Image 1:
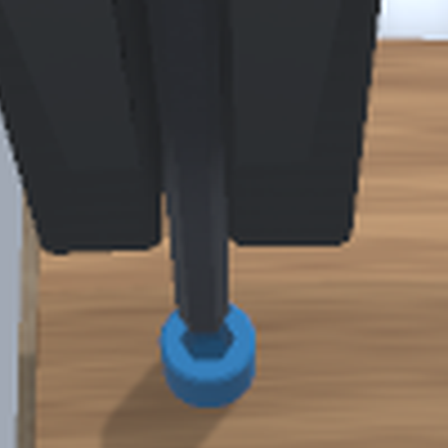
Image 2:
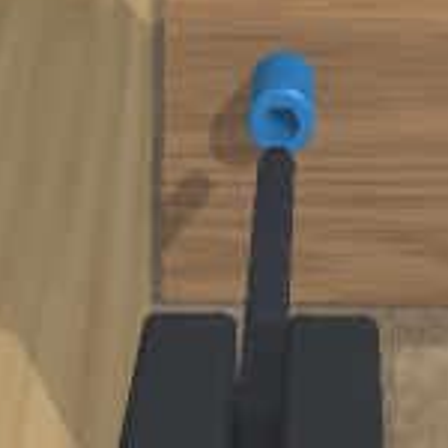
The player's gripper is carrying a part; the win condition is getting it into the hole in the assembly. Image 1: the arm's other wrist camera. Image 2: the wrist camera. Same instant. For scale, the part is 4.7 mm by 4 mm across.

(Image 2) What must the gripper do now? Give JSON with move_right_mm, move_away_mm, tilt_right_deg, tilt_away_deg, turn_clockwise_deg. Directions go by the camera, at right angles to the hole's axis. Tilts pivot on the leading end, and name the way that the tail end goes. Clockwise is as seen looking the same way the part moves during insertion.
{"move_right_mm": 0.2, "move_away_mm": 0.1, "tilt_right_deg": 0, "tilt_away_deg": 0, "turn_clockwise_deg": 0}
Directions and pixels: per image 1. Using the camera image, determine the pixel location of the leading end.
[203, 314]
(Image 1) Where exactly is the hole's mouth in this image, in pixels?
[207, 339]
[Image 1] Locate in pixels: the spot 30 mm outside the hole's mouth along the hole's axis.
[195, 178]
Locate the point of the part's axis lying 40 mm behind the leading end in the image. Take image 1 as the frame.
[187, 63]
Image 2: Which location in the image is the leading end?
[276, 159]
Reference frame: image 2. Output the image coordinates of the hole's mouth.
[281, 124]
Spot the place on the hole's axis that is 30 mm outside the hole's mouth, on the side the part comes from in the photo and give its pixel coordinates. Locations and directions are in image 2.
[262, 390]
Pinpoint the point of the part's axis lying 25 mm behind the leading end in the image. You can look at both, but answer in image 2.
[261, 392]
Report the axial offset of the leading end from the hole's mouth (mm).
5.3 mm
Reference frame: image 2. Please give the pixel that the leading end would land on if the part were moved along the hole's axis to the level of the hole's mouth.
[279, 123]
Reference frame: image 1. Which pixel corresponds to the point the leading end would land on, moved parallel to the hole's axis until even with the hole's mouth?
[205, 338]
